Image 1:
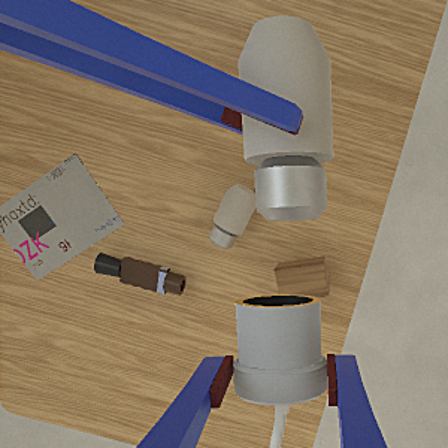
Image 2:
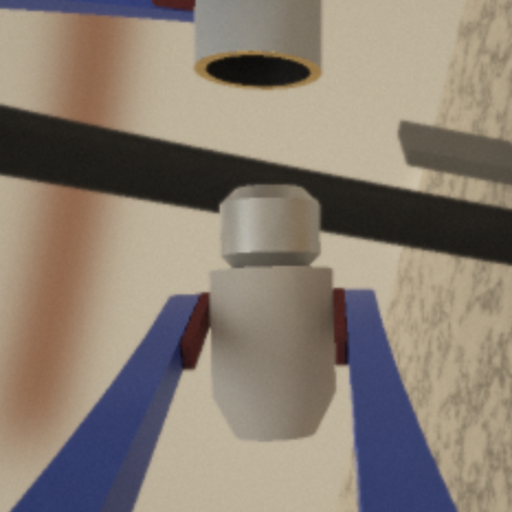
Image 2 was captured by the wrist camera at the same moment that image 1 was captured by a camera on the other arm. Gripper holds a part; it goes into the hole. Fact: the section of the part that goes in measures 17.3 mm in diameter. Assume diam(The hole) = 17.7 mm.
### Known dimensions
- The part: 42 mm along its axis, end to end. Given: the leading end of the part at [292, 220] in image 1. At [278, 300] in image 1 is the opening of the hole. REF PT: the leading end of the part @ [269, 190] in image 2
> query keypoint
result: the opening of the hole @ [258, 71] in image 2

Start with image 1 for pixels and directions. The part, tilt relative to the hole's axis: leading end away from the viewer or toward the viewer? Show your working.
Leading end at [292, 220]
30 mm back along its center line: [285, 87]
If it were straight, that would be at [288, 85]
The difference has a component of 1.3 px away from the viewer
At about 1.13 px/mm, that's 1.3 / 1.13 = 1.2 mm
Its tail end leans asin(1.2 / 30) = 2° that way, so its leading end points toward the viewer
Final answer: Toward

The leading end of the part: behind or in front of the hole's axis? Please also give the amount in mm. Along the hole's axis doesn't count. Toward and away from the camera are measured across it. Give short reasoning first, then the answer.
Image 1: leading end at [292, 220], hole at [278, 300]
Image 2: leading end at [269, 190], hole at [258, 71]
Let g be the gap along the axis, d the offset away from image 1's camera, and s the offset to the right in image 1
s ≈ 4.1 mm
In image 1 it looks 19.6 mm out along the axis: 0.99 g + 0.15 d = 19.6
In image 2 it looks 2.1 mm across the axis (right is positive): 0.99 d + 0.17 s = 2.1
Solving: g = 19.6 mm, d = 1.4 mm
Final answer: Behind, 1.4 mm

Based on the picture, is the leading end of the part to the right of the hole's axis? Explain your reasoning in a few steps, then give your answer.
Leading end at [292, 220], hole at [278, 300]
Gap along the axis ≈ 19.6 mm
Pushed straight in, it lands at [294, 299]
Its miss has a component of 16.1 px to the right
Scale that way ≈ 3.95 px/mm
Offset = 16.1 / 3.95 = 4.1 mm
Final answer: Yes
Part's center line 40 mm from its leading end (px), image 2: [275, 421]
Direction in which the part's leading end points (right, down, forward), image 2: [-0.03, -1.00, 0.05]
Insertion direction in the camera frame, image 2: [0.01, -1.00, 0.02]
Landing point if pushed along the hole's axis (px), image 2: [270, 78]
